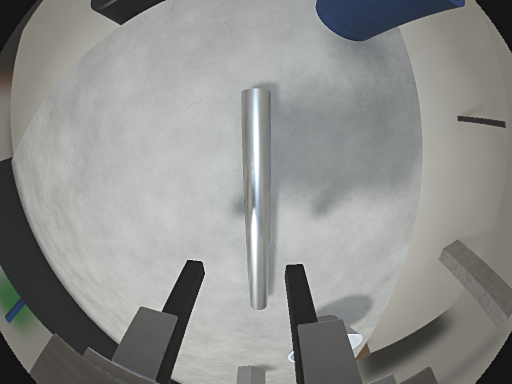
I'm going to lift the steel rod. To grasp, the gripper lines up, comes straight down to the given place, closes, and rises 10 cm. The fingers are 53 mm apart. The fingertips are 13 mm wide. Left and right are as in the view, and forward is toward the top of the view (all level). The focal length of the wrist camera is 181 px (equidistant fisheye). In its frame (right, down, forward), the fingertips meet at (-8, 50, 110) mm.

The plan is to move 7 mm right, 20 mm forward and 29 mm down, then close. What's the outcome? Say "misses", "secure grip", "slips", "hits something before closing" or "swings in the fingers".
slips

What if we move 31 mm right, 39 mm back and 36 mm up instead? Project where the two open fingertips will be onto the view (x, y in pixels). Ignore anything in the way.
(250, 344) and (328, 339)
